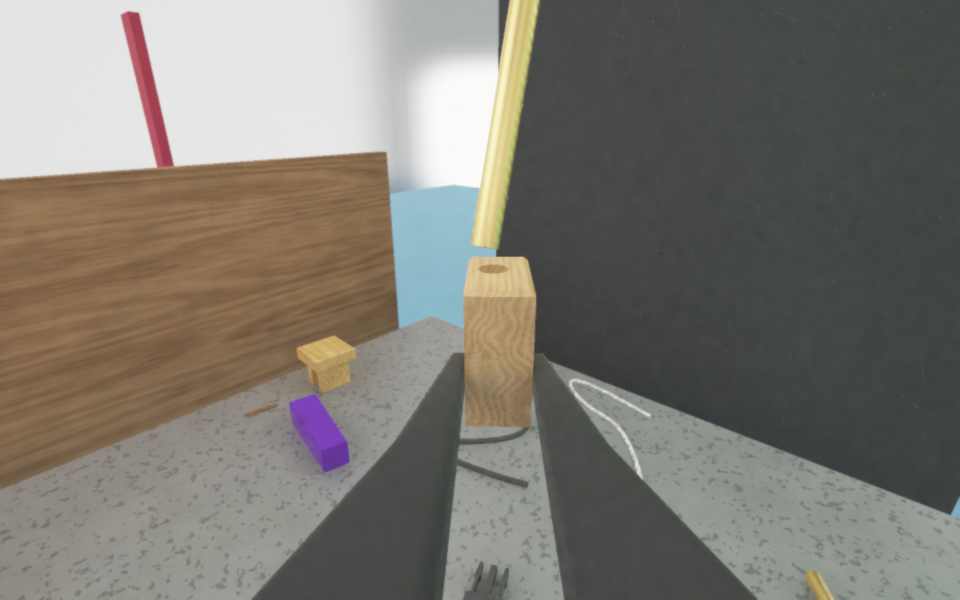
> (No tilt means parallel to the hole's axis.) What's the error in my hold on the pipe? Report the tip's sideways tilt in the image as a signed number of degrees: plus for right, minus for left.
-9°
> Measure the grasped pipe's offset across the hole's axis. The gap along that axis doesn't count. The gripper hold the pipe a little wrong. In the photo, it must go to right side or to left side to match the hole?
Right side
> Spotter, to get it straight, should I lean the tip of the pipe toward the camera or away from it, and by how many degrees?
Away from the camera, 17°
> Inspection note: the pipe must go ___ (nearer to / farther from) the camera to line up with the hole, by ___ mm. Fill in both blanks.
Nearer to, 2.5 mm
